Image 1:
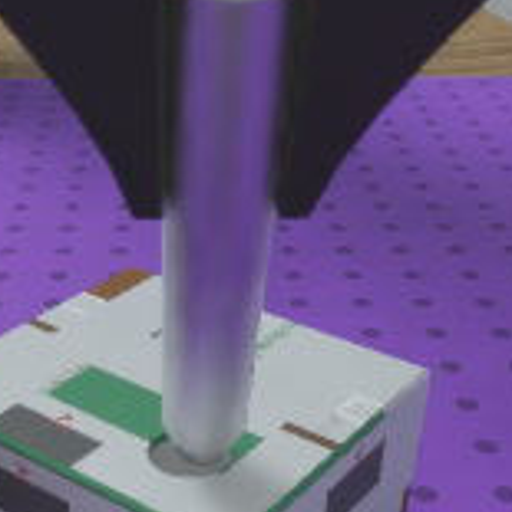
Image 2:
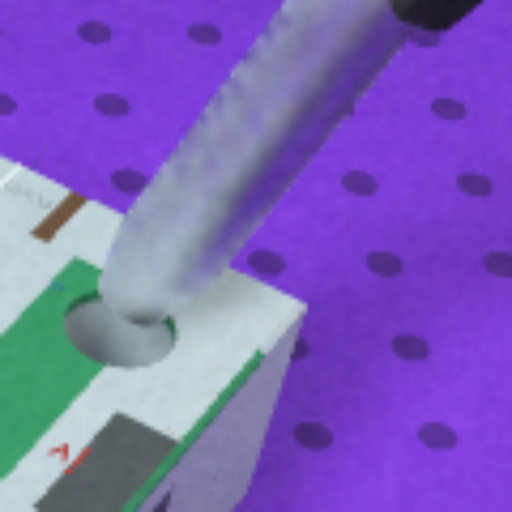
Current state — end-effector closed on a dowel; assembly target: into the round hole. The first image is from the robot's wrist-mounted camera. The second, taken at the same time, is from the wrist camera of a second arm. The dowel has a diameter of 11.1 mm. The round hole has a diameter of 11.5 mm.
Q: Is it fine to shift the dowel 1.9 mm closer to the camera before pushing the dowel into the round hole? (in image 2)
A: Not yet. Swing the dowel's rear end 19.6° left and 7.5° closer to the camera, pivoting on its tip. Then make that move, and guide it straight in.
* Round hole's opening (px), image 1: (189, 452)
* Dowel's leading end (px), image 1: (202, 441)
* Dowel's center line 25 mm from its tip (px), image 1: (210, 320)
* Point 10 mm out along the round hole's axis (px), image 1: (190, 390)
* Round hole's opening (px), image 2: (120, 328)
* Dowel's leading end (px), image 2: (130, 298)
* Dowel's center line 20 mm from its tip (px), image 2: (241, 156)
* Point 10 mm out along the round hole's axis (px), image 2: (139, 254)
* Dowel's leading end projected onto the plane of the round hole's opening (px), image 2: (126, 316)
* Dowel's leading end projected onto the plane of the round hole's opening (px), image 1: (202, 456)
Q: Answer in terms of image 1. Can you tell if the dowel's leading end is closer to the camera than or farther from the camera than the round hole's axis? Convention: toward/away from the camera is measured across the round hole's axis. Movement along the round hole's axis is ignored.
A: Closer
